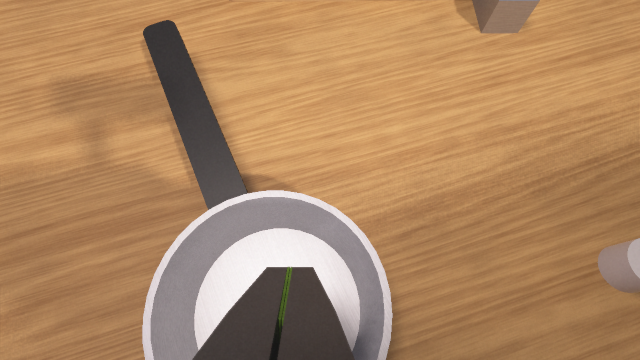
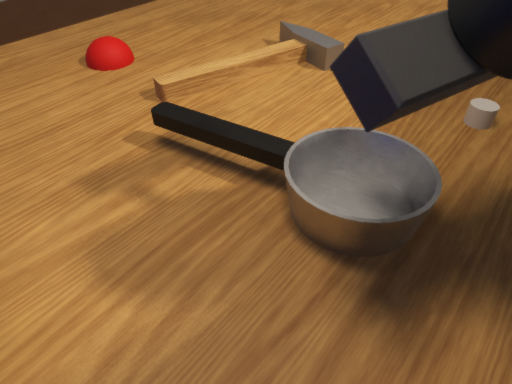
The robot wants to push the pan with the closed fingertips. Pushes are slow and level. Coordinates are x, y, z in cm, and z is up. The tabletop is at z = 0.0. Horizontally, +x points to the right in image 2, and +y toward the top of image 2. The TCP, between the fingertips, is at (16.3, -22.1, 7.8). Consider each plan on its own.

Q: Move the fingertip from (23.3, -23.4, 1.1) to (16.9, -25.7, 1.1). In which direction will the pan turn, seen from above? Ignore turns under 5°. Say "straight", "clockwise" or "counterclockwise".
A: clockwise

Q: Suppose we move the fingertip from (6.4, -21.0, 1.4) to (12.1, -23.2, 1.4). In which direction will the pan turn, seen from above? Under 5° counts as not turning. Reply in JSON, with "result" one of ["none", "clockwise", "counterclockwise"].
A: {"result": "counterclockwise"}

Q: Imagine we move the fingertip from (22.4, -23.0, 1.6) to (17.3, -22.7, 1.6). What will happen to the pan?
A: It slides along with almost no turn.

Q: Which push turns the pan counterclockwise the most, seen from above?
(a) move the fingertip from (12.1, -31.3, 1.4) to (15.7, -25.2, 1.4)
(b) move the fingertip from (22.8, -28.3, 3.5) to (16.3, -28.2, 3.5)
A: (a)
